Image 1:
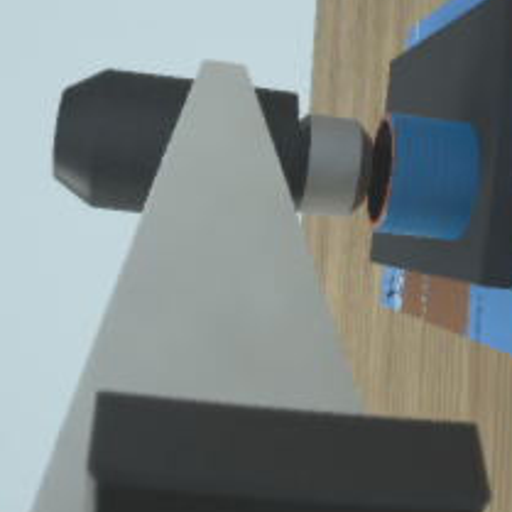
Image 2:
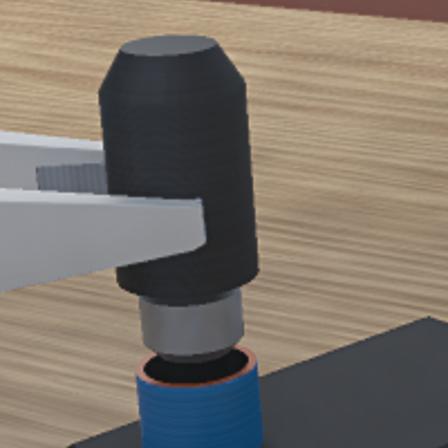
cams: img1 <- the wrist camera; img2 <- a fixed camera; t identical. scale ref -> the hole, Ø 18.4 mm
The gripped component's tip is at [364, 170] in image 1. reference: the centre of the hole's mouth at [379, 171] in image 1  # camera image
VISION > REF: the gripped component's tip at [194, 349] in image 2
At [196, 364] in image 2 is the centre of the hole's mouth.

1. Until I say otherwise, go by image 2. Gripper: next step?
It's lined up and straight, so slide it straight in.
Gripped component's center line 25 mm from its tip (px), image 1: [225, 153]
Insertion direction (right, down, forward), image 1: [0.99, 0.11, 0.09]
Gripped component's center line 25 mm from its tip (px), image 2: [183, 213]
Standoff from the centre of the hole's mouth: 3 mm
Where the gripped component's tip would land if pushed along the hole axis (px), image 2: [196, 363]
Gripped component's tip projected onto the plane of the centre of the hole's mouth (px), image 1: [379, 172]
